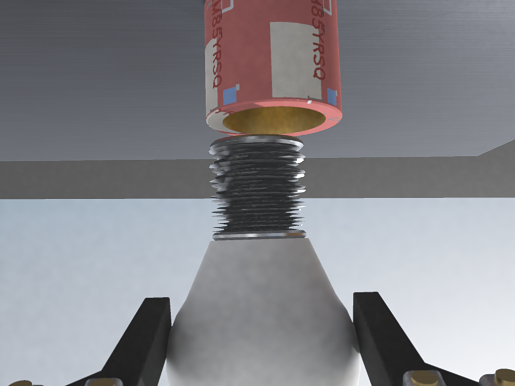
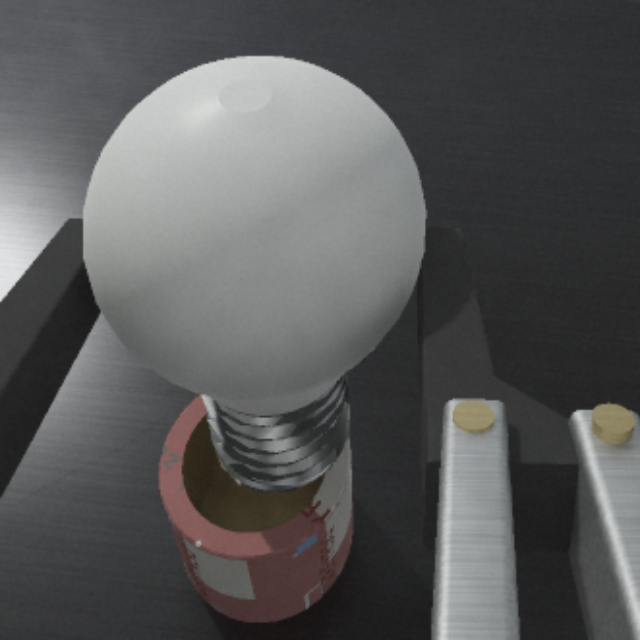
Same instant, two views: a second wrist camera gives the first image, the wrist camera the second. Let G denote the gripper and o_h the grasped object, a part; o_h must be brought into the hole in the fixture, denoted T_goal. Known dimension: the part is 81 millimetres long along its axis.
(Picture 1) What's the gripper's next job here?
Swing the part's rear end 3 degrees toward the viewer, pivoting on its leading end. Shift the part 0.005 m to the right and 0.003 m toward the viewer. Then push it straight in.

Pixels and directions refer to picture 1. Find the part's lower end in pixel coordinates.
[256, 142]

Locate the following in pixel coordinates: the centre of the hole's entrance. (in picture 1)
[274, 121]

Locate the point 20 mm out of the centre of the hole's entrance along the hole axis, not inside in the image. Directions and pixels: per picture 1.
[276, 196]

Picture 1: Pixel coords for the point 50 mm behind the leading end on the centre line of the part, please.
[262, 331]

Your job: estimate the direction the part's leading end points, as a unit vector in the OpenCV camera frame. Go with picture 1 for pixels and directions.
[-0.03, -1.00, 0.08]

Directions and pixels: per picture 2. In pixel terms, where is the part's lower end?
[281, 429]

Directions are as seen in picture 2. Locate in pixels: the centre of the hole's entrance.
[255, 457]

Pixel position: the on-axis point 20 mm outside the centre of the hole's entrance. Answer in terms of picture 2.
[246, 403]

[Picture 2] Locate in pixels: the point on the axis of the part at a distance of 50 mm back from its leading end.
[262, 251]

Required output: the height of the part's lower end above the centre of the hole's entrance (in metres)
0.005 m

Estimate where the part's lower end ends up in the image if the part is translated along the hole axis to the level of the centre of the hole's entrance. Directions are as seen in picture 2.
[282, 440]

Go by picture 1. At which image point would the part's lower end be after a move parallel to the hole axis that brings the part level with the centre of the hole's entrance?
[256, 125]

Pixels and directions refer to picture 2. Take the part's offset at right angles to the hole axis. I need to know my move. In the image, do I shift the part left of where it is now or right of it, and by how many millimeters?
Left of it, 5 mm

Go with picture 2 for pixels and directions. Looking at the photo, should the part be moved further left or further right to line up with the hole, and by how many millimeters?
Further left, 5 mm
